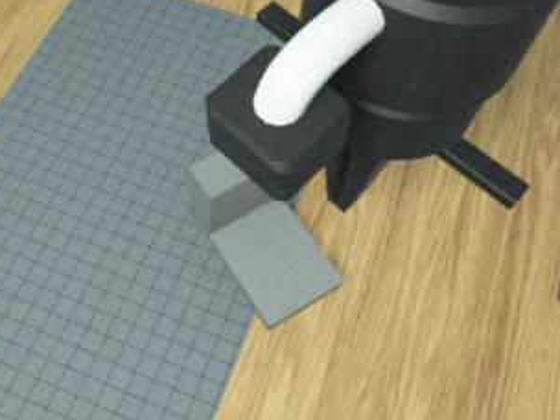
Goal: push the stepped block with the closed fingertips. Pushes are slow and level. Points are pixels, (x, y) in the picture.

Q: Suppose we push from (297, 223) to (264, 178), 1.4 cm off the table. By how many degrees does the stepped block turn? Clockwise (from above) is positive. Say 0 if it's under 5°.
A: -29
